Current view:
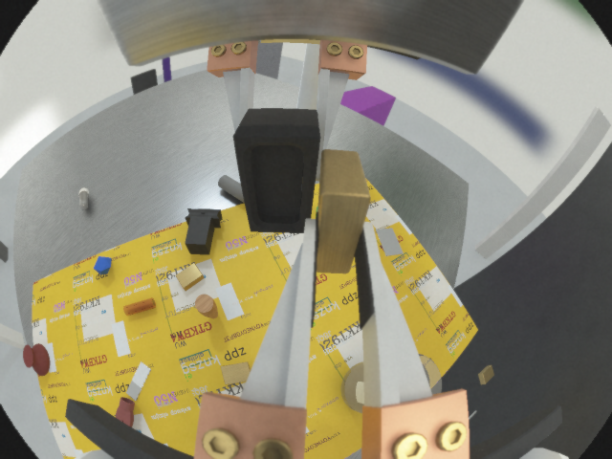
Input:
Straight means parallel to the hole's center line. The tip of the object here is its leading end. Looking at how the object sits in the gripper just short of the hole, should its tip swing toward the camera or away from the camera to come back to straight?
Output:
Its tip should swing 5° toward the camera.
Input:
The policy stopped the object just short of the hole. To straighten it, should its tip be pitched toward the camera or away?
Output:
Its tip should be pitched toward the camera.
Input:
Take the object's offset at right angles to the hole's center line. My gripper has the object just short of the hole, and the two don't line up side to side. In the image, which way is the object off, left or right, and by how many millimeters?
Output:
Right, 19.3 mm
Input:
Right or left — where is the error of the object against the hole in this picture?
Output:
Right
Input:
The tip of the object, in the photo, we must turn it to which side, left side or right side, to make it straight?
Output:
left
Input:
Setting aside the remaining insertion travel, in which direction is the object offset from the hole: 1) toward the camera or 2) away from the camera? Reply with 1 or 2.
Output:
1
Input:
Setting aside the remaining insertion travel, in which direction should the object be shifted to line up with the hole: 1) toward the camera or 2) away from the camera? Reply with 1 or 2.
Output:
2
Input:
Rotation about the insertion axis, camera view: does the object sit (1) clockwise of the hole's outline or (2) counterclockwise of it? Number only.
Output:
2
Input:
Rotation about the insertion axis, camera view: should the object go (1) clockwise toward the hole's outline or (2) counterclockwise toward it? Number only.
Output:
1
